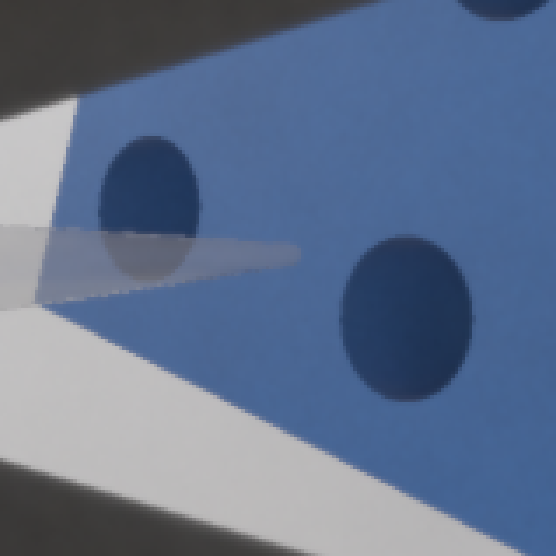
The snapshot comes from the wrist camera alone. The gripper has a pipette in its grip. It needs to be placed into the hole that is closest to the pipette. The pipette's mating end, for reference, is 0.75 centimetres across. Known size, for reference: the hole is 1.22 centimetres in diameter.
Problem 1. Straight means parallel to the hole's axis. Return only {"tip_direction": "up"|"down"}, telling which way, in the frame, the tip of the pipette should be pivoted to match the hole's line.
{"tip_direction": "down"}

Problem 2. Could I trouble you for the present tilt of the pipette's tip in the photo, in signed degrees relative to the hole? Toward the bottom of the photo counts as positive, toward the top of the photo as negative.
-2°

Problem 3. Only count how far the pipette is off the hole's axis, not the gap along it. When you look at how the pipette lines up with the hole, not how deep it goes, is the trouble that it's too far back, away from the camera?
No
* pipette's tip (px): [292, 254]
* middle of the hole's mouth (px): [404, 319]
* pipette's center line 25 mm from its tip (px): [3, 267]
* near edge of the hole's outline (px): [473, 319]
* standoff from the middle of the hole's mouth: 11.9 mm
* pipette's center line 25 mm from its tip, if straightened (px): [8, 253]
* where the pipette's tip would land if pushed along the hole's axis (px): [416, 255]
